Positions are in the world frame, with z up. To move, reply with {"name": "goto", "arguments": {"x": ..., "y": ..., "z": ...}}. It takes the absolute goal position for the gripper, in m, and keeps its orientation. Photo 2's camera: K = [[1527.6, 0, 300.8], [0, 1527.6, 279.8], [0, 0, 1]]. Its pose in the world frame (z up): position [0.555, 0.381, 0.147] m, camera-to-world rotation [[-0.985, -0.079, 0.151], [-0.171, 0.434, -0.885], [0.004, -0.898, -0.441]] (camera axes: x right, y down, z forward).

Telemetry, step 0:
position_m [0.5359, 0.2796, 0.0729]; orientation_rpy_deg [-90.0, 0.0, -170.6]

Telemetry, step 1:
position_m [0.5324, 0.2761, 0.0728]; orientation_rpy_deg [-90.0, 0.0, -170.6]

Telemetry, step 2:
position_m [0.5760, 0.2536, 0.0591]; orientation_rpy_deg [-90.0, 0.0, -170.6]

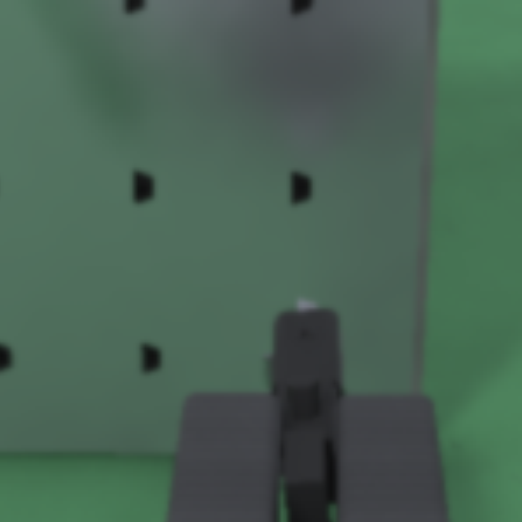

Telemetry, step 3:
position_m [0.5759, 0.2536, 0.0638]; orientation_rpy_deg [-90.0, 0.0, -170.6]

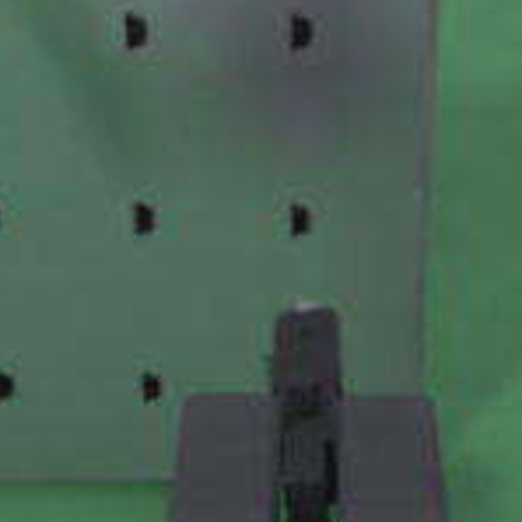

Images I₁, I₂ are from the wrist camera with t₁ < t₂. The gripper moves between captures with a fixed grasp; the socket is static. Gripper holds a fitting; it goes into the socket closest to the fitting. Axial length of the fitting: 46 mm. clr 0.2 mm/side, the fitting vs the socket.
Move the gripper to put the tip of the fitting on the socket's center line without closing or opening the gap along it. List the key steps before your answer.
Now at [0.5759, 0.2536, 0.0638]
Move by [0.0012, 0.0002, 0.0000]
x: 0.5759 + 0.0012 = 0.5771
y: 0.2536 + 0.0002 = 0.2538
z: 0.0638 + 0.0000 = 0.0638
=> {"name": "goto", "arguments": {"x": 0.5771, "y": 0.2538, "z": 0.0638}}
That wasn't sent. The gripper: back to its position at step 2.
{"name": "goto", "arguments": {"x": 0.5760, "y": 0.2536, "z": 0.0591}}
